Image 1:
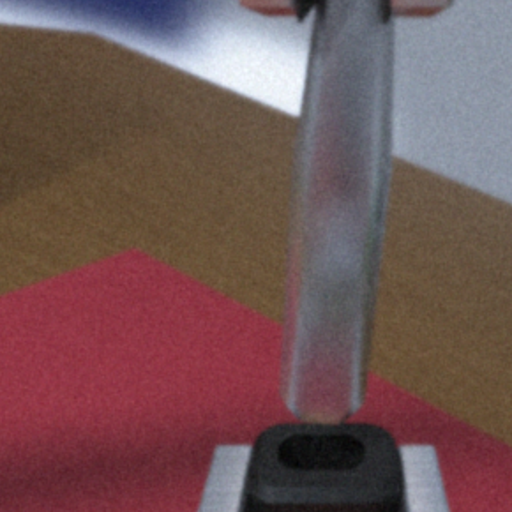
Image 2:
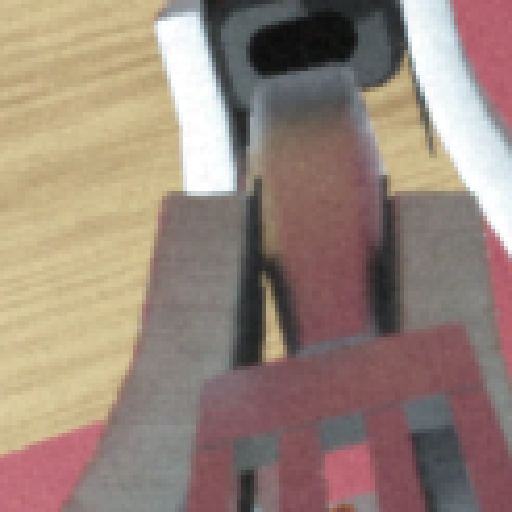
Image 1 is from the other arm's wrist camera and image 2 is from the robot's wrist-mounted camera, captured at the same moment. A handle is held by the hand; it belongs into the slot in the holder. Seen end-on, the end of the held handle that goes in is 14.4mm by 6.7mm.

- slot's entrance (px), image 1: [321, 451]
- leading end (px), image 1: [320, 416]
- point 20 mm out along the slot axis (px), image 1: [319, 363]
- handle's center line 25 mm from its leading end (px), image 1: [332, 276]
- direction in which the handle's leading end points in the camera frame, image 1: [-0.08, 0.94, 0.32]
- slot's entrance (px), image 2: [302, 45]
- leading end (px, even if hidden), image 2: [305, 89]
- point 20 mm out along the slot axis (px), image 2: [299, 104]
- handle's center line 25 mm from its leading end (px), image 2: [310, 138]
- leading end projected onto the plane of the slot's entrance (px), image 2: [306, 59]
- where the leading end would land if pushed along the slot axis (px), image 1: [321, 460]
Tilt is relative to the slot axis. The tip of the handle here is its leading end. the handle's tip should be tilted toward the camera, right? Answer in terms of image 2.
yes
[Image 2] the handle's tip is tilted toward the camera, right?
no
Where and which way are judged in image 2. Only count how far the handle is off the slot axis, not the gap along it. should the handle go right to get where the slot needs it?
no
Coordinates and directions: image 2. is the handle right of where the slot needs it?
yes
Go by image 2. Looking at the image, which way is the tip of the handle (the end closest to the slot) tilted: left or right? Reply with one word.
left
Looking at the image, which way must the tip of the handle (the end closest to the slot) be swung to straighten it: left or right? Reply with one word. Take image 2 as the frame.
right
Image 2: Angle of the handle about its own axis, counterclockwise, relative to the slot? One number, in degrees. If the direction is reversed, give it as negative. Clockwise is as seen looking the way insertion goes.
-3
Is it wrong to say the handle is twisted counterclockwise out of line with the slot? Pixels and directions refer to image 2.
Yes
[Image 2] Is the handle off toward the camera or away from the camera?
away from the camera
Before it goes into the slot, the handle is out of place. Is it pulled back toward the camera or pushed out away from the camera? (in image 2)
Pushed out
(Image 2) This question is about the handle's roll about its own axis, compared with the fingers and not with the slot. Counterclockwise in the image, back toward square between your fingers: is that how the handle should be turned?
No
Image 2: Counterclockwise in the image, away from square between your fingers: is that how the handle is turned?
Yes
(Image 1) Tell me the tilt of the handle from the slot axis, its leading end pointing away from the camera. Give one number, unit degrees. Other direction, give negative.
-10
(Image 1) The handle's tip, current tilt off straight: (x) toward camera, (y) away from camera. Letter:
x
